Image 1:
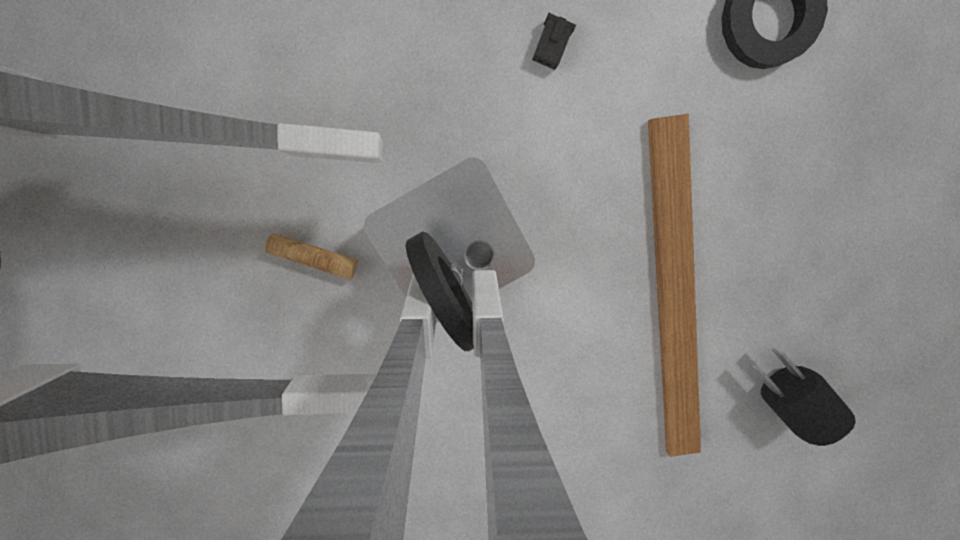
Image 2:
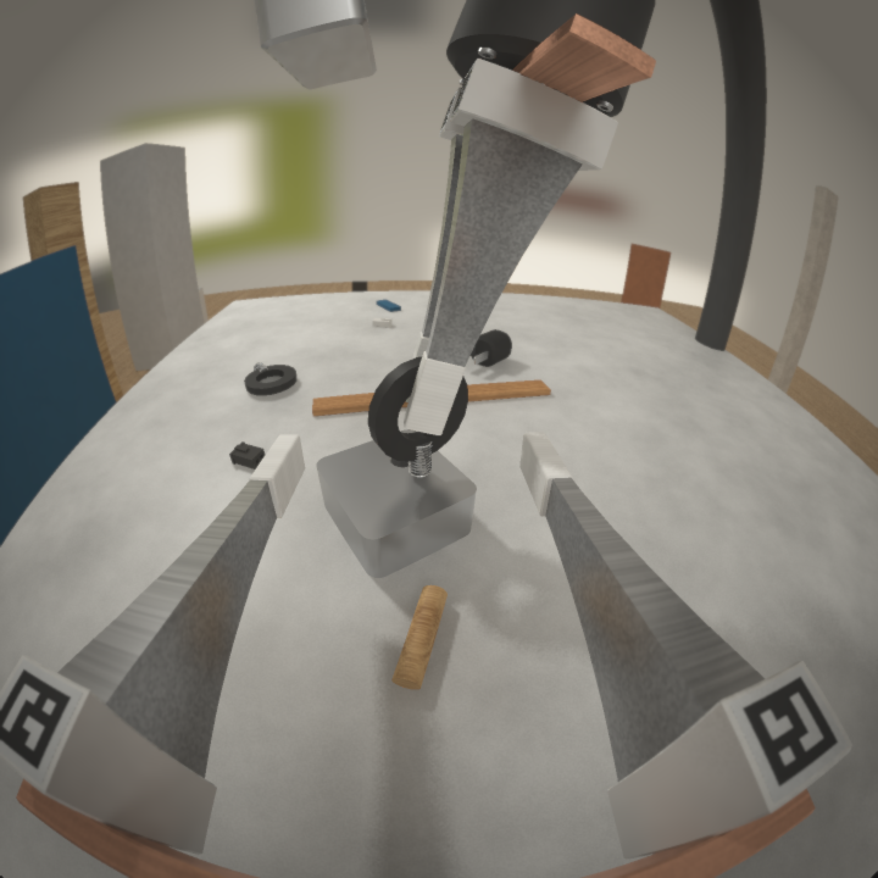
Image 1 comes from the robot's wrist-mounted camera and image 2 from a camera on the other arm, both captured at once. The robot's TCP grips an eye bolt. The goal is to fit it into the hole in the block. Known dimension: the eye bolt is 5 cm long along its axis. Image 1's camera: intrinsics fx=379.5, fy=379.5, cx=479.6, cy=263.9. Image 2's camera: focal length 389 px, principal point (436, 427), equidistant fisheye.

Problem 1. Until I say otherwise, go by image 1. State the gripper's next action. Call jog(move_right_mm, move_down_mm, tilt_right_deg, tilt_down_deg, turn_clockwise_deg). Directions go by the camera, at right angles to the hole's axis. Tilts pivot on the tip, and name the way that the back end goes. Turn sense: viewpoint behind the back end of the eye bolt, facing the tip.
jog(11.8, -6.7, 0, 0, 0)
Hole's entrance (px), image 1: (479, 255)
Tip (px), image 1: (450, 272)
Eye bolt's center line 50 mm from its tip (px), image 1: (443, 308)
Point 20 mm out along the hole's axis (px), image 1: (481, 263)
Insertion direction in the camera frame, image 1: [-0.03, -0.18, 0.98]
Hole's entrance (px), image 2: (403, 458)
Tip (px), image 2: (419, 470)
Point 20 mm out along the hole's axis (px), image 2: (402, 421)
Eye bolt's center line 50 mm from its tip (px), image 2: (421, 360)
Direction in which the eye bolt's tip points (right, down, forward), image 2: [-0.03, 0.83, 0.55]
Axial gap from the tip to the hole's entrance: 3 mm
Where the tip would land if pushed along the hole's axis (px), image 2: (419, 475)
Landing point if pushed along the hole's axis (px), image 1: (451, 271)
